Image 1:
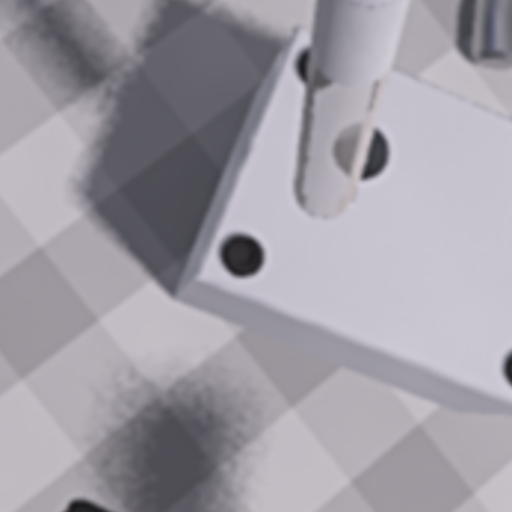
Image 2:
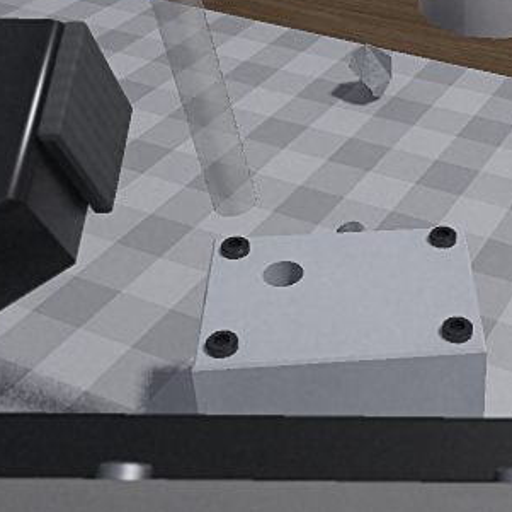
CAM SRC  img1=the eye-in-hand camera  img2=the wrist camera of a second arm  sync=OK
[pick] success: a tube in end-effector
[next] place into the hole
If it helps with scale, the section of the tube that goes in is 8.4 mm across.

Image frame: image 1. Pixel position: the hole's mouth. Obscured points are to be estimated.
(361, 151)
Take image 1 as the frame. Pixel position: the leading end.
(324, 190)
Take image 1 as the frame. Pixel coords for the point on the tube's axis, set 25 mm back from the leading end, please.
(337, 121)
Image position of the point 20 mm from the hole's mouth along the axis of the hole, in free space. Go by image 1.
(390, 127)
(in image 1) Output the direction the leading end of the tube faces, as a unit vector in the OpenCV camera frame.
[-0.10, 0.28, 0.95]
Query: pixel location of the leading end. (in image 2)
(236, 206)
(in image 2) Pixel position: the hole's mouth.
(283, 273)
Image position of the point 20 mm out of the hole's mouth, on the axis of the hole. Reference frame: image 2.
(276, 198)
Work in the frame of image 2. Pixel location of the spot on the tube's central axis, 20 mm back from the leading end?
(208, 112)
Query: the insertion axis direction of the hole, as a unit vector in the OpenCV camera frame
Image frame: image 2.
[-0.03, 0.85, 0.53]
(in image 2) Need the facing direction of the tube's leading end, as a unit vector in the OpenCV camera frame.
[0.15, 0.89, 0.44]
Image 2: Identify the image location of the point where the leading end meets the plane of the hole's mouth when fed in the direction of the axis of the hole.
(249, 316)
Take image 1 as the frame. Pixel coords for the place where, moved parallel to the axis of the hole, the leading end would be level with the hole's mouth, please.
(292, 216)
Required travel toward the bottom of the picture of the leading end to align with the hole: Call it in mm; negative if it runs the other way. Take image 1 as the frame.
-10
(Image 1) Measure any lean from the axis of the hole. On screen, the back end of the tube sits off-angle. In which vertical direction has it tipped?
Up
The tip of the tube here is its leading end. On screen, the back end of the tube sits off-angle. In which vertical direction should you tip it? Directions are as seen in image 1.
Down
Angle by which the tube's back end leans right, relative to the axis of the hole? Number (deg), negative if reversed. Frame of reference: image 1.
-6
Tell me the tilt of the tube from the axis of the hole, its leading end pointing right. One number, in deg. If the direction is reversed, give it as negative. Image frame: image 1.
6
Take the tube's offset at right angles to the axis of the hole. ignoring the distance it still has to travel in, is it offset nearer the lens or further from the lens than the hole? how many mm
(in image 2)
nearer the lens, 13 mm
